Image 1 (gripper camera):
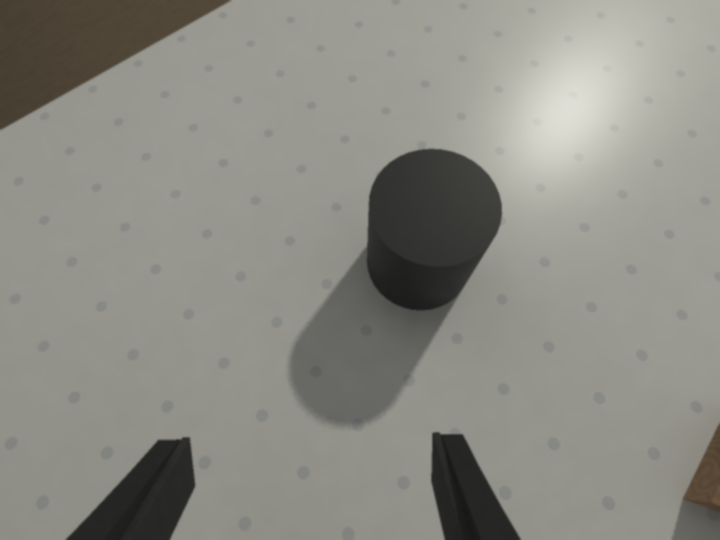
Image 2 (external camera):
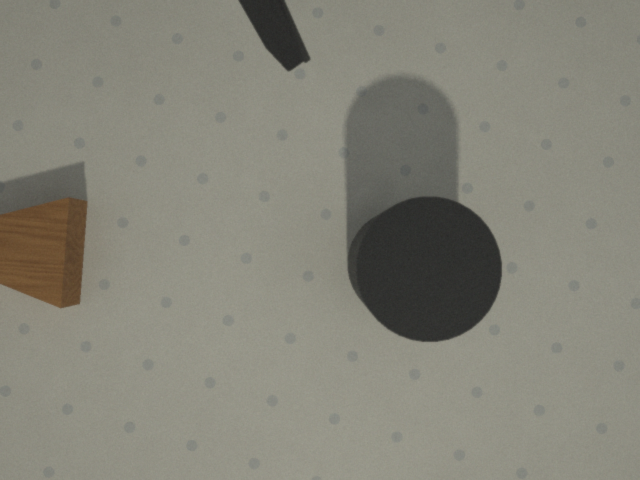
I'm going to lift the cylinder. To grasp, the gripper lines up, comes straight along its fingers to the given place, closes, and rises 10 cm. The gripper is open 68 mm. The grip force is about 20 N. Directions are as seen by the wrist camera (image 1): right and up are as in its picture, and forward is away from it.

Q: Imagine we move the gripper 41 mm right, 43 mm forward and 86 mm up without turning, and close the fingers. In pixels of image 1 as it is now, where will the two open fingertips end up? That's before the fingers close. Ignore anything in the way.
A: [343, 186] and [524, 183]

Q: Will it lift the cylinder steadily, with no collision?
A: Yes

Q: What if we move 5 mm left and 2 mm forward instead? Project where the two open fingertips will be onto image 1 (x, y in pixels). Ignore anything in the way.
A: [178, 459] and [413, 454]

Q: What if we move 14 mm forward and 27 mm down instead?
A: [209, 528] and [424, 524]

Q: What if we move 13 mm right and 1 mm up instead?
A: [240, 457] and [478, 452]
